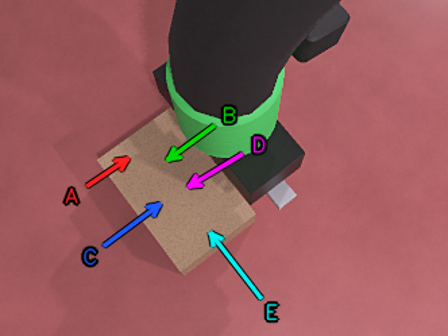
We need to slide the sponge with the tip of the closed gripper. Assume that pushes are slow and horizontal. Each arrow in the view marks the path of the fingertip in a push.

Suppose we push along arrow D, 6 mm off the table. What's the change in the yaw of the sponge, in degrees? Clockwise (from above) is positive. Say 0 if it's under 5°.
0
